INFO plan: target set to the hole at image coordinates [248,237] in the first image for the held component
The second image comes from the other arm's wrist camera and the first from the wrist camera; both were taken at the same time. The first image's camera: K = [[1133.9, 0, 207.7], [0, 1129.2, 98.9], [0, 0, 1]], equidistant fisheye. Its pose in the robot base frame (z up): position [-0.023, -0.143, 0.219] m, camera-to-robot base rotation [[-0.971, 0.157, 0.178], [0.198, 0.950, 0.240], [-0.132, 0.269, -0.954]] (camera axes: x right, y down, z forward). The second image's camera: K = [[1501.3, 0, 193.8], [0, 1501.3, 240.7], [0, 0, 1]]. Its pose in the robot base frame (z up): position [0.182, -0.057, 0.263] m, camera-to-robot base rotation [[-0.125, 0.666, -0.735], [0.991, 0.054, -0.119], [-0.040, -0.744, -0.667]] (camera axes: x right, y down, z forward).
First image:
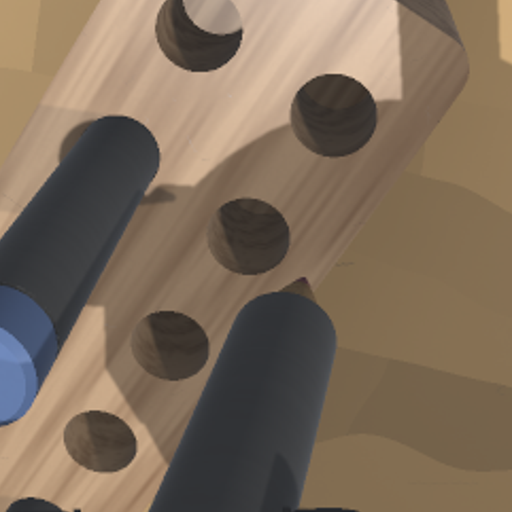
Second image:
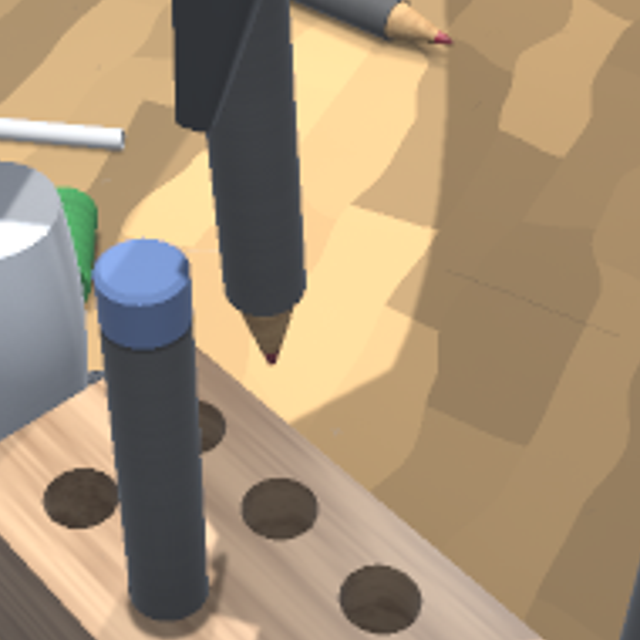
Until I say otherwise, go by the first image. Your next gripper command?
Tilt the held component's back end 4° right, pivoting on its leading end. Shift the held component 9.9 mm left and 6.2 mm to the far side. Then slide it straight in.
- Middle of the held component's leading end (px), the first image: [303, 281]
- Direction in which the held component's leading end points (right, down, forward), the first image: [0.20, -0.23, 0.95]
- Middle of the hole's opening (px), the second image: [279, 508]
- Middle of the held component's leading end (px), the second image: [271, 363]
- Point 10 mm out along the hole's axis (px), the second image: [279, 473]
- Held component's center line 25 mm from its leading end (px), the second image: [263, 266]
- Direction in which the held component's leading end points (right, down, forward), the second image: [0.09, 0.70, 0.71]
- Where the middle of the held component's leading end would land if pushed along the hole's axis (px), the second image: [272, 459]
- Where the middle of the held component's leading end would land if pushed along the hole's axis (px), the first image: [311, 215]
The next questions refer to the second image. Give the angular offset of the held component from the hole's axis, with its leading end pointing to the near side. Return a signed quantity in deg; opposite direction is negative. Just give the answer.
-3
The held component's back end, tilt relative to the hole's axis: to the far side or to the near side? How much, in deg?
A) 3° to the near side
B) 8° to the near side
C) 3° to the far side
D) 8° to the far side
A
